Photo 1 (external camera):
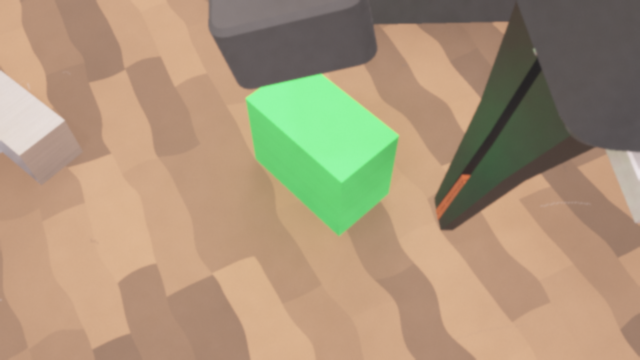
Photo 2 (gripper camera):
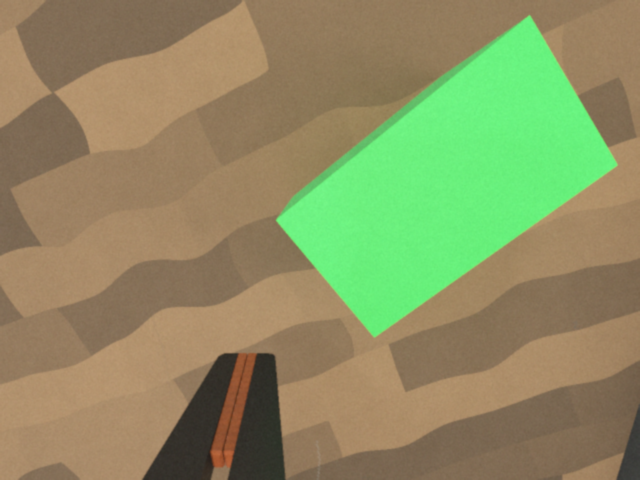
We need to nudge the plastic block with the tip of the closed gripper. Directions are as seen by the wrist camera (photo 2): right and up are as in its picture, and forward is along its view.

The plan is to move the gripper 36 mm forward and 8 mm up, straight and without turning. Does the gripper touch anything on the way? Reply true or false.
true

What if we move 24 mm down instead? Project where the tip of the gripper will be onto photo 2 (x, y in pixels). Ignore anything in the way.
(248, 453)

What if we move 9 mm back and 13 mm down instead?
(241, 430)
